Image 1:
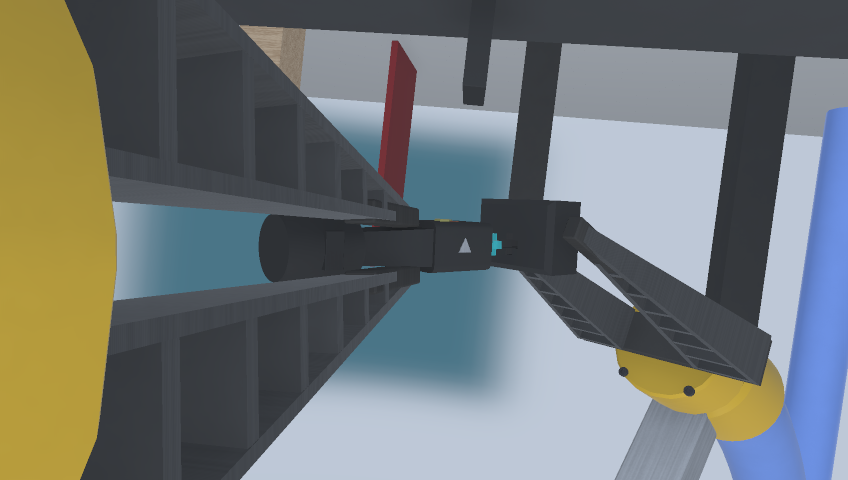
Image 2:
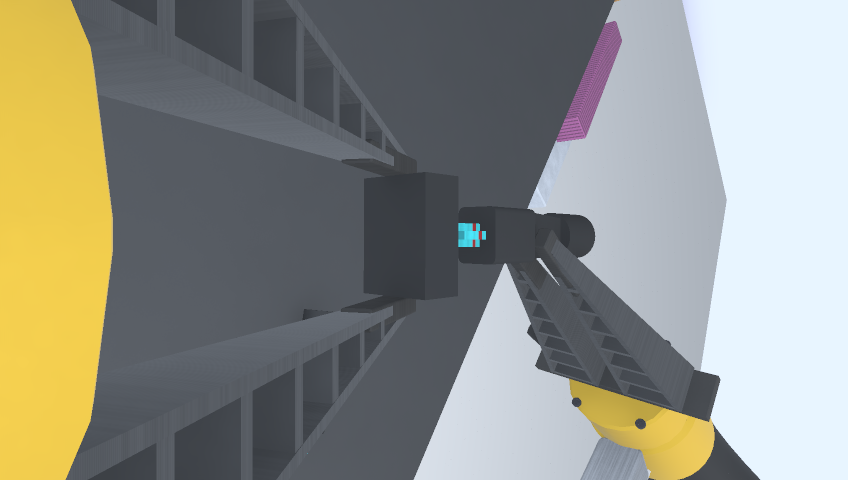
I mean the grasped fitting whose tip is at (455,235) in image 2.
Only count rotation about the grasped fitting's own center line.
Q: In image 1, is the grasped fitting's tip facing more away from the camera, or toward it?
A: away

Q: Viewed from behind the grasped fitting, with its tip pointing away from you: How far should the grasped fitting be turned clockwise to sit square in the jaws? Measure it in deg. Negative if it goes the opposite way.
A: -6

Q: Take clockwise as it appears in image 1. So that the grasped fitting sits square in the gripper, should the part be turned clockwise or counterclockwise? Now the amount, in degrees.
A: 6° counterclockwise
